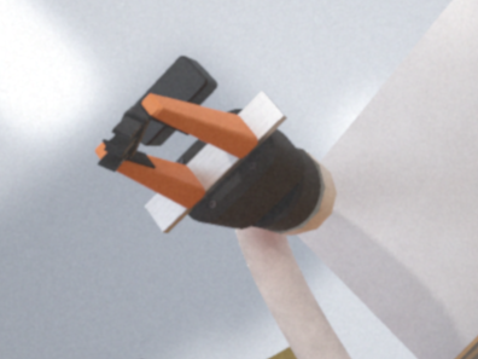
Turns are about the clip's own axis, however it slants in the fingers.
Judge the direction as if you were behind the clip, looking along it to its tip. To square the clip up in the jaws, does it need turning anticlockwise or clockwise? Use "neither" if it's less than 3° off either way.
anticlockwise
